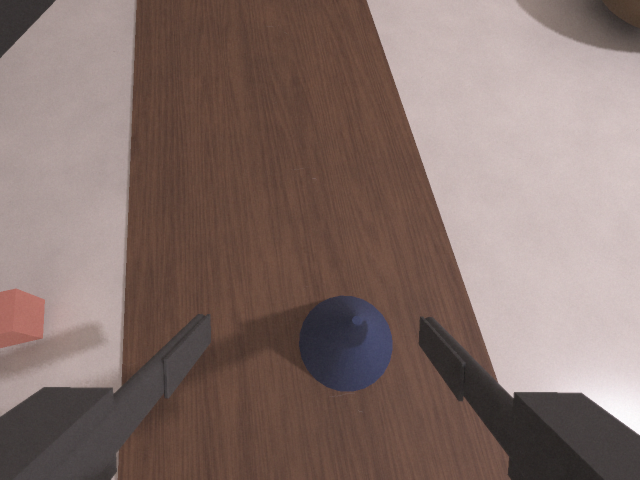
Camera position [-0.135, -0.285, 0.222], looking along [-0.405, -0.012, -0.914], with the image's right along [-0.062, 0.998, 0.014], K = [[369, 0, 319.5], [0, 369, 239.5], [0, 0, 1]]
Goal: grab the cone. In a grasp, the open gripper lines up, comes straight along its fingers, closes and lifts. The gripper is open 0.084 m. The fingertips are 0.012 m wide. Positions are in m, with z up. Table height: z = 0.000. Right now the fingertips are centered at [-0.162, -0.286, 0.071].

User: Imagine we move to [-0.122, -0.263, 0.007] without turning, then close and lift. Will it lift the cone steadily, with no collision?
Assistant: No.

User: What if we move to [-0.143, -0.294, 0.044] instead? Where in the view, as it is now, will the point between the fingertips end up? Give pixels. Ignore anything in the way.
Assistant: [295, 381]

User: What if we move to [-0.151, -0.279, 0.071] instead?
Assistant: [332, 360]
